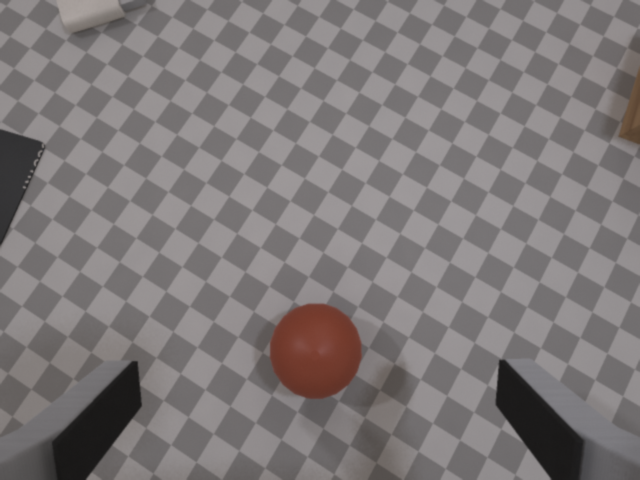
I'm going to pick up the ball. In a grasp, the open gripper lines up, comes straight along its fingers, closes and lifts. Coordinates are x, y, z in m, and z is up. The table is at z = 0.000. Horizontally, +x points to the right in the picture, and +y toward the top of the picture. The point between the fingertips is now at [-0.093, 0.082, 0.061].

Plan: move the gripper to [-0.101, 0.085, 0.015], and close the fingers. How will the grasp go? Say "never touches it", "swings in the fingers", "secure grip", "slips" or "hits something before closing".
secure grip

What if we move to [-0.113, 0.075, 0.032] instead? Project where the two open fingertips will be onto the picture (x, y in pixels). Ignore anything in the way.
[120, 386] and [402, 385]

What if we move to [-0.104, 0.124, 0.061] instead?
[115, 232] and [447, 231]

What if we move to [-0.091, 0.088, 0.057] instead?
[159, 357] and [496, 355]
